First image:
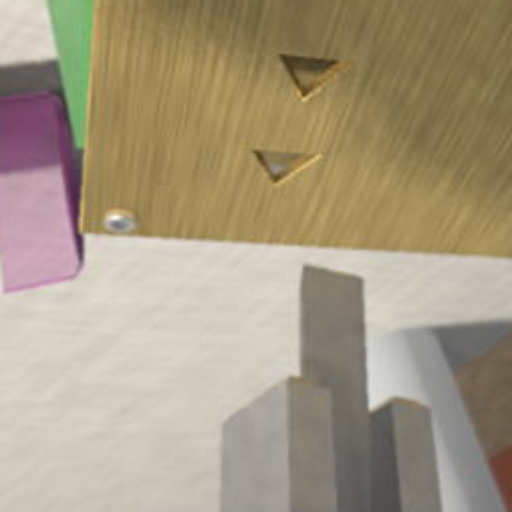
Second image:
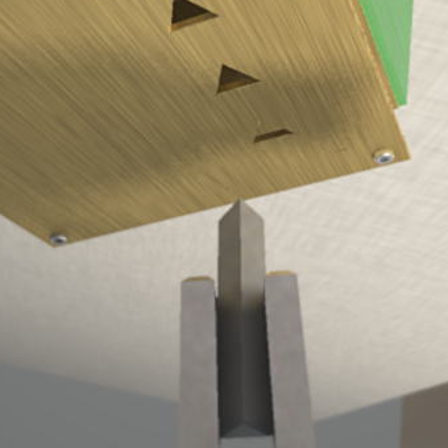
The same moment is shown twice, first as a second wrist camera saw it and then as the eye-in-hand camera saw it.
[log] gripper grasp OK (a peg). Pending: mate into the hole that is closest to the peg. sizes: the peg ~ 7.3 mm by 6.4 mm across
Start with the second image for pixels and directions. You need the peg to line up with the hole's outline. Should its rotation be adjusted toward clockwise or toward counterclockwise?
It should be adjusted toward counterclockwise.
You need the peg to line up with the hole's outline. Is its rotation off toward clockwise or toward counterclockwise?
It's off toward clockwise.
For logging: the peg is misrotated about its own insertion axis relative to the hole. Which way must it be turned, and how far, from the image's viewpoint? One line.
counterclockwise 21 degrees
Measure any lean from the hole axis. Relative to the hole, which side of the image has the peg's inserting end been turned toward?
Right
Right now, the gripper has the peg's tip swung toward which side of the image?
Right
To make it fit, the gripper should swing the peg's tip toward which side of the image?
Left
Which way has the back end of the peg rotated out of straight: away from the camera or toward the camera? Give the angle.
Toward the camera, 6°
